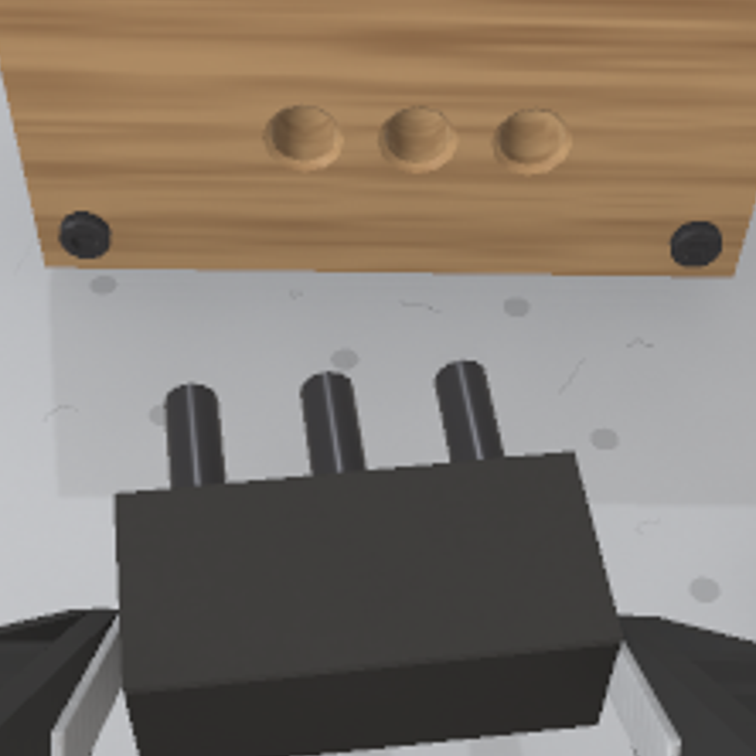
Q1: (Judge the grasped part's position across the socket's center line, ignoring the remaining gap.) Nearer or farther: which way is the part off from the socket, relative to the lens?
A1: Nearer

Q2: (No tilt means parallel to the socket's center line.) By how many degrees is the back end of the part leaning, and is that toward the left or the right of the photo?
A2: 8°, toward the right.

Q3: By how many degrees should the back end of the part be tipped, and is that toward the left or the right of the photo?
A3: 8°, toward the left.

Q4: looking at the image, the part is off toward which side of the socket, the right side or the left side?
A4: the left side

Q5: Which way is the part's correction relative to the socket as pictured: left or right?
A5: Right
